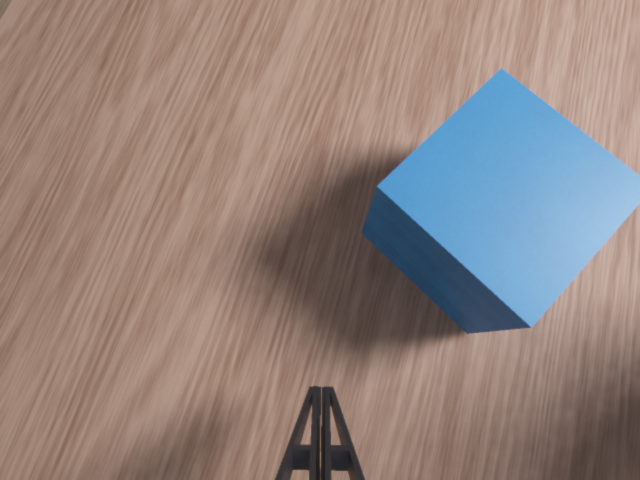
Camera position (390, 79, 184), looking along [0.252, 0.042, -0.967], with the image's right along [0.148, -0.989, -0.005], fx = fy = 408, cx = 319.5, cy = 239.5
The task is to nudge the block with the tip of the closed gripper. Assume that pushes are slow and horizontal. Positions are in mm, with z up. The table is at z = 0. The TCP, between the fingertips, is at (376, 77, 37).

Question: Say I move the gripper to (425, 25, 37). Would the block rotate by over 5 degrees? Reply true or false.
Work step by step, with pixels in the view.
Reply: The push goes from (321, 390) to (484, 273).
In the view, it goes mostly right.
The center of mass is at (482, 213). Projected to the push's height, it's at (490, 206).
The push's line passes below the center of mass.
Pushing right, below the center of mass, turns it counterclockwise.
Answer: true

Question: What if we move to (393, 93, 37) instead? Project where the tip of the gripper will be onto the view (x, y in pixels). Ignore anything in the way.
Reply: (285, 333)

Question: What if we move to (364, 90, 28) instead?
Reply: (281, 417)

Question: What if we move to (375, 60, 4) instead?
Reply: (362, 391)

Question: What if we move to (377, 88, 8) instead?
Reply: (296, 378)

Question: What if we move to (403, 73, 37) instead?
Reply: (344, 312)

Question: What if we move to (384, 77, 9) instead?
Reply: (325, 363)

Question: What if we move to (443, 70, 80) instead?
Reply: (382, 157)
